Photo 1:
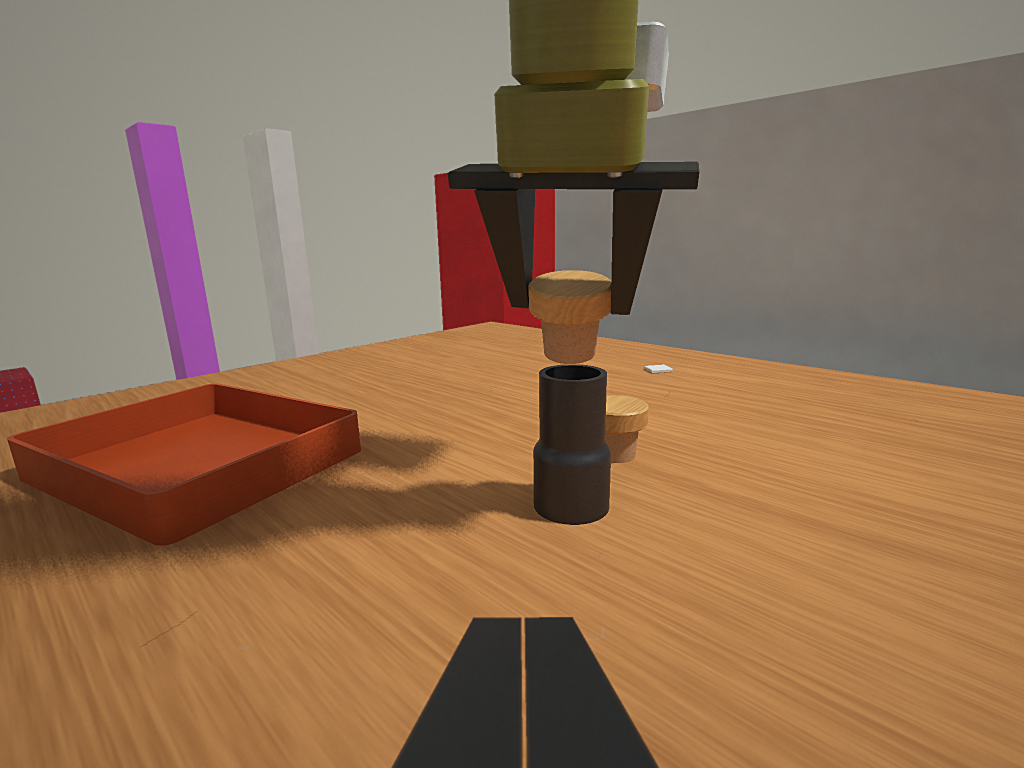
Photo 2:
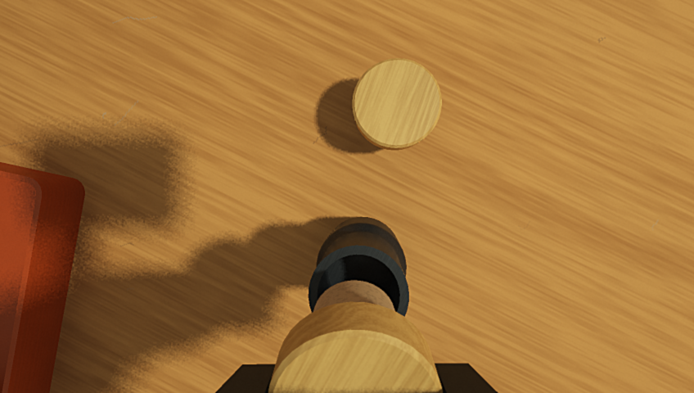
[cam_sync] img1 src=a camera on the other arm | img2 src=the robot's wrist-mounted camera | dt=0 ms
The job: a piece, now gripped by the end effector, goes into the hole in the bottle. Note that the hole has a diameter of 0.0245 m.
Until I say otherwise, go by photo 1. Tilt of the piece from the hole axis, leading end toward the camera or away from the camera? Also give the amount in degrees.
Away, 13 deg
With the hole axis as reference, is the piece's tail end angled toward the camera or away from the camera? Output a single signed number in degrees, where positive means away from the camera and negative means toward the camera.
-13
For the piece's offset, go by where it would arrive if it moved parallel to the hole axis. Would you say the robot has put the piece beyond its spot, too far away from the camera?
No
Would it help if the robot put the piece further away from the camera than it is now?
Yes
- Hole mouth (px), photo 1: (572, 372)
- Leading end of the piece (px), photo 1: (569, 352)
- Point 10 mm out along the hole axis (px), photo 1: (573, 350)
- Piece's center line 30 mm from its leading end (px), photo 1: (570, 285)
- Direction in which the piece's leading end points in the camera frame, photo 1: [0.04, 0.87, 0.49]
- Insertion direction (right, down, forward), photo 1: [0.02, 0.96, 0.28]
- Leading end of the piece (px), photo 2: (354, 317)
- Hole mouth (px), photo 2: (358, 295)
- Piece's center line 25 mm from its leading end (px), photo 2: (355, 386)
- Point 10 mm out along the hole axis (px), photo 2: (357, 306)
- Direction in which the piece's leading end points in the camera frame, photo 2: [0.01, -0.26, 0.97]
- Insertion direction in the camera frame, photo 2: [0.06, -0.03, 1.00]
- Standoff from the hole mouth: 9.7 mm
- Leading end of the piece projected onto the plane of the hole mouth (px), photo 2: (355, 306)
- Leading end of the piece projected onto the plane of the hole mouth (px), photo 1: (569, 374)
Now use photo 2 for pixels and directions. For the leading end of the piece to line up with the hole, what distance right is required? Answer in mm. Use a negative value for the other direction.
0.5
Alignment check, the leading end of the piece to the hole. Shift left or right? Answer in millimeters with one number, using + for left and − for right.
-0.5
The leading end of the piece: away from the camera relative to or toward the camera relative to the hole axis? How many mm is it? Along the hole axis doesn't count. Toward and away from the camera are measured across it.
Away, 3.2 mm
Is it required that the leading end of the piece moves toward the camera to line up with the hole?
Yes
